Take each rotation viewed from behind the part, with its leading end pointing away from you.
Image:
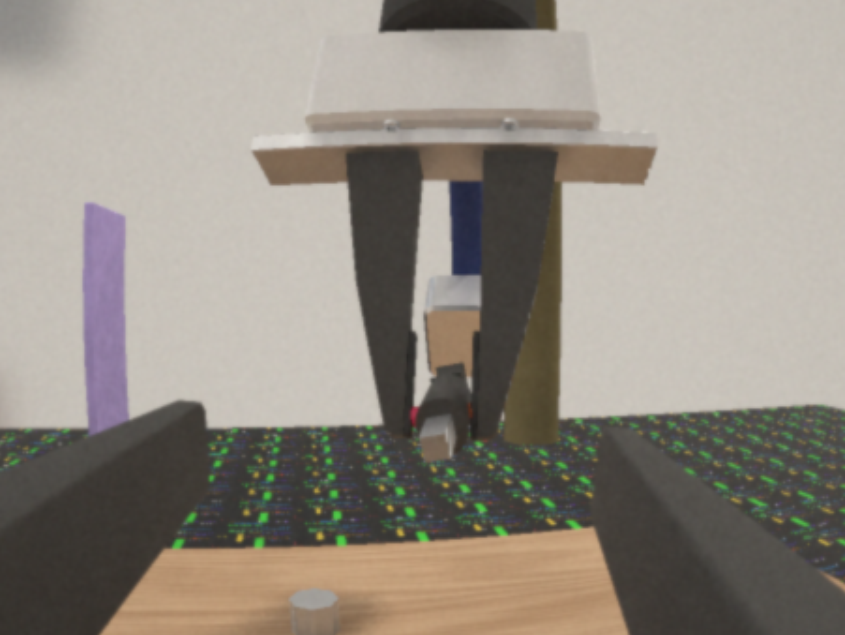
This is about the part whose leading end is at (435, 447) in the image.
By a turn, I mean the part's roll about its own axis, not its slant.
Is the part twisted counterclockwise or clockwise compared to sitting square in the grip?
clockwise
